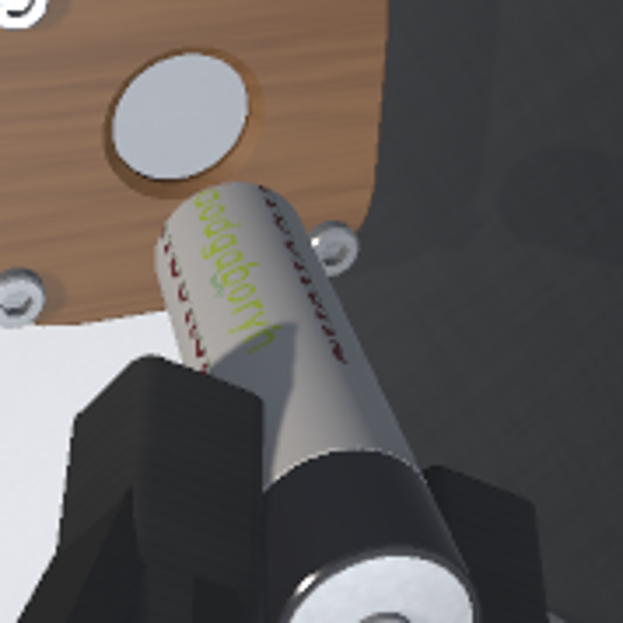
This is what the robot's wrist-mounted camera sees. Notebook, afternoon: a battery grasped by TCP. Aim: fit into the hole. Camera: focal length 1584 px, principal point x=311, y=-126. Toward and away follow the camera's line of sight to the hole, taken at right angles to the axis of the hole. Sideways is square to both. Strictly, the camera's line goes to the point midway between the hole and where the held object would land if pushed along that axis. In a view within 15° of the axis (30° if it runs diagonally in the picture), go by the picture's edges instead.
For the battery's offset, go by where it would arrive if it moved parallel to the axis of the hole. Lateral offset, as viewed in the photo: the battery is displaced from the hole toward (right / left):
Left
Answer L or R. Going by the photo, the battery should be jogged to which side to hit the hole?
R
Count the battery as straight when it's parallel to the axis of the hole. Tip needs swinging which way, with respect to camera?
Toward the camera.
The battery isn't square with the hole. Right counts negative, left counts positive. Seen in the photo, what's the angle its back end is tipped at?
5°
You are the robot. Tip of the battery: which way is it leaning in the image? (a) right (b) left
a
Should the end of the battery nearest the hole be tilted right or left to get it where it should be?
left
